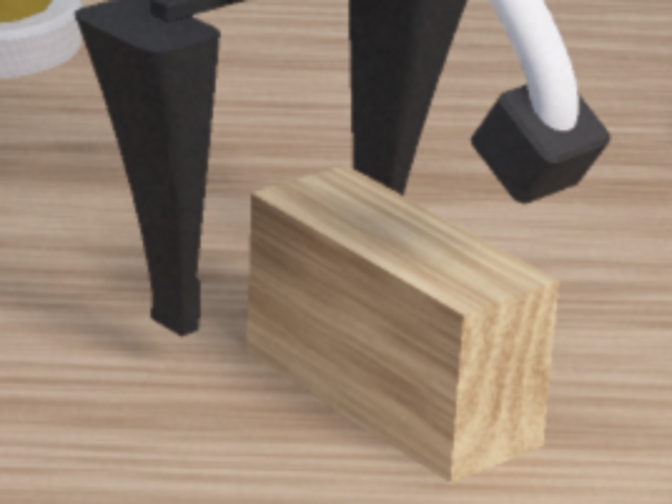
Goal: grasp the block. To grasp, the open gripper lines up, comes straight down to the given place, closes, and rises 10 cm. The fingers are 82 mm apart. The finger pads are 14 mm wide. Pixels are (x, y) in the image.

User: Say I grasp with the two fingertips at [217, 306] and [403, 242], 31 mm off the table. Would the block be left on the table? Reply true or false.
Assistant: false
